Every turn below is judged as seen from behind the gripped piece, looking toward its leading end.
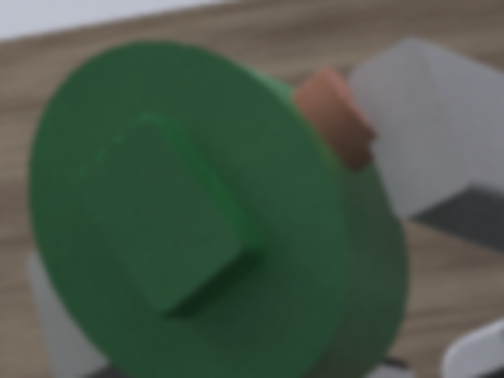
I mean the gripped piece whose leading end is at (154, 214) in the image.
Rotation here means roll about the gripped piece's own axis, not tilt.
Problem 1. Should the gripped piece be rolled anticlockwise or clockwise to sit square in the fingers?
Anticlockwise
